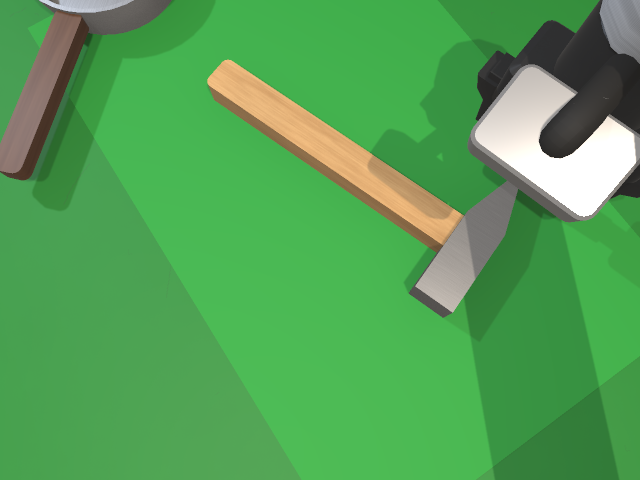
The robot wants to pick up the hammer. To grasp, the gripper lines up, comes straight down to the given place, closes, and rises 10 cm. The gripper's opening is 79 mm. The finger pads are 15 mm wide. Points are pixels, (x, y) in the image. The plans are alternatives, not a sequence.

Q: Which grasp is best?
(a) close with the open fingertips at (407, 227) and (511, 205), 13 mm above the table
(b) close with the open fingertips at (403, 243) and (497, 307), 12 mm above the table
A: (b)
